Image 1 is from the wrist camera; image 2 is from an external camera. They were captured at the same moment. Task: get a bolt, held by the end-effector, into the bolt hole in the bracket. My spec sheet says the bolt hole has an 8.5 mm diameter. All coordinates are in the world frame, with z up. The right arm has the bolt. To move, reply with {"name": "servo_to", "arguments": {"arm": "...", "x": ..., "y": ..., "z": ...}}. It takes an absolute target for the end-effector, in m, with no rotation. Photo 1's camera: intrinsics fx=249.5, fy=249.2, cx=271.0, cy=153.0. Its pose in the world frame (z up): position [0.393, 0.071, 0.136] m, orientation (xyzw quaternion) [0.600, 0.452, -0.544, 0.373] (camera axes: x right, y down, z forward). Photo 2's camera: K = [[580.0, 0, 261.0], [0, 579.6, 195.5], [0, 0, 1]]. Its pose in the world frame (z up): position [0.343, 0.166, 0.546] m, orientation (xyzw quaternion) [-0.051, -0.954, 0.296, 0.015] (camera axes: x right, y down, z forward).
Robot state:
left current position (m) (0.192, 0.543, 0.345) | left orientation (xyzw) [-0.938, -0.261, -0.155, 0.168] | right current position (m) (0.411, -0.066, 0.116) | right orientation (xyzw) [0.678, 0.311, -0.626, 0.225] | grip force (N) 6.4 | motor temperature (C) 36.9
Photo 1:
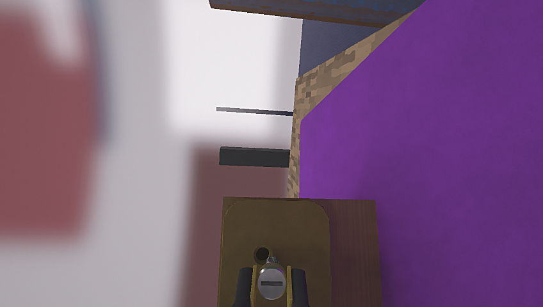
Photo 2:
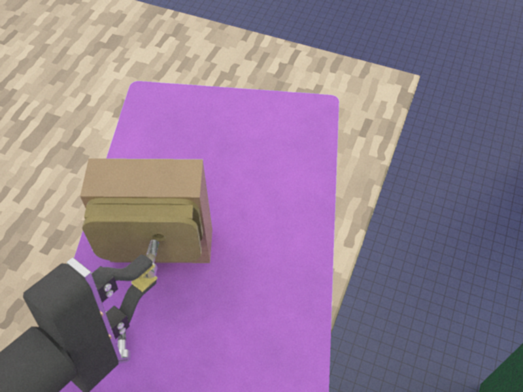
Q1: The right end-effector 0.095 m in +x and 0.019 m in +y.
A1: {"name": "servo_to", "arguments": {"arm": "right", "x": 0.506, "y": -0.047, "z": 0.116}}
